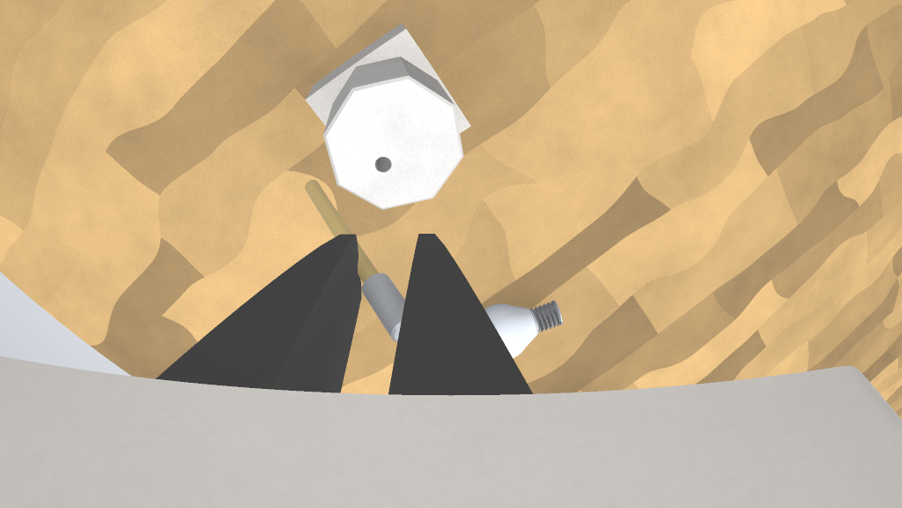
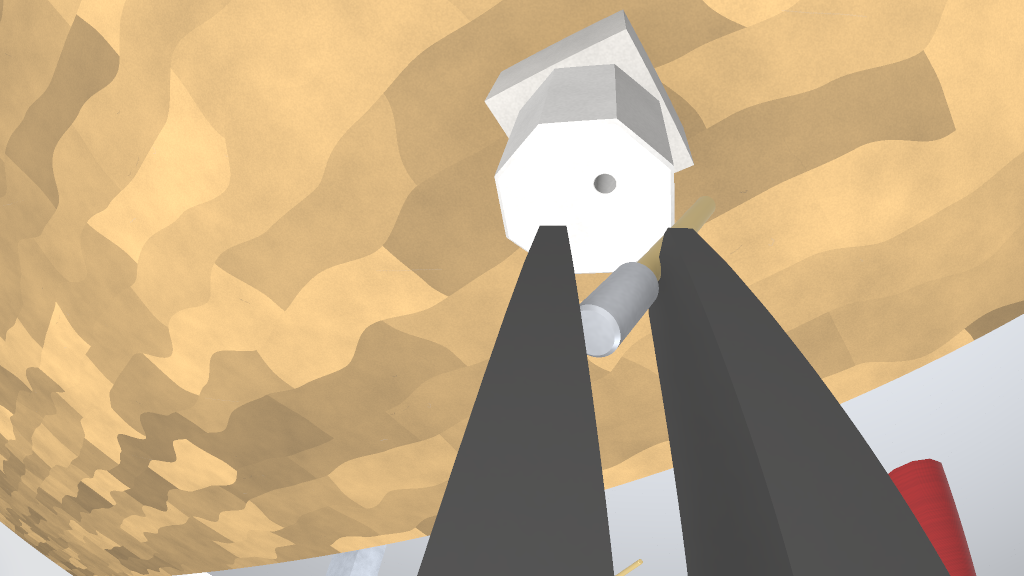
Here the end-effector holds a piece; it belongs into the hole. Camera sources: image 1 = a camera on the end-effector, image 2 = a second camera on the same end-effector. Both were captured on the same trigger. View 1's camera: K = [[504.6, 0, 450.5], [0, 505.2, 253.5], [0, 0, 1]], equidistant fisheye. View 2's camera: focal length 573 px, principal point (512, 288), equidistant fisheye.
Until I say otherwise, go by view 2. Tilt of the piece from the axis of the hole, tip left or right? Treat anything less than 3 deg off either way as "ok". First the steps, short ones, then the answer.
Tip at (706, 205)
50 mm back along its center line: (618, 303)
If it were straight, that would be at (748, 396)
The difference has a component of 123.9 px left
At about 7.67 px/mm, that's 123.9 / 7.67 = 16.2 mm
Its back end leans asin(16.2 / 50) = 19° that way, so its tip points right
Final answer: Right

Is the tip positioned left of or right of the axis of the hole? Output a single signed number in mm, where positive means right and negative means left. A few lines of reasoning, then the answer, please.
Tip at (706, 205), hole at (605, 184)
Gap along the axis ≈ 7.7 mm
Pushed straight in, it lands at (701, 187)
Its miss has a component of 95.2 px right
Scale that way ≈ 4.68 px/mm
Offset = 95.2 / 4.68 = 20.3 mm
Final answer: 20.3

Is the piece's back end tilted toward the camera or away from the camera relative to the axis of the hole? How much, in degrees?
Toward, 17 deg
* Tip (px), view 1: (311, 185)
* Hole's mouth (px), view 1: (383, 164)
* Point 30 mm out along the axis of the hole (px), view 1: (386, 207)
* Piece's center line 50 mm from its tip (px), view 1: (388, 303)
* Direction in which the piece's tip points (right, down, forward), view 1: [-0.51, -0.59, 0.62]
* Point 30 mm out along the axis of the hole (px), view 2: (602, 268)
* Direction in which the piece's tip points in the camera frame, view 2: [0.51, -0.37, 0.78]
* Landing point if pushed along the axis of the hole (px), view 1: (314, 175)

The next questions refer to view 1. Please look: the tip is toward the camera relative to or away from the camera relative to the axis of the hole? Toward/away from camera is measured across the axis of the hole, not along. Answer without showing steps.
Away

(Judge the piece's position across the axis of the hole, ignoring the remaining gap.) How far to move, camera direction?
5.4 mm toward the camera.
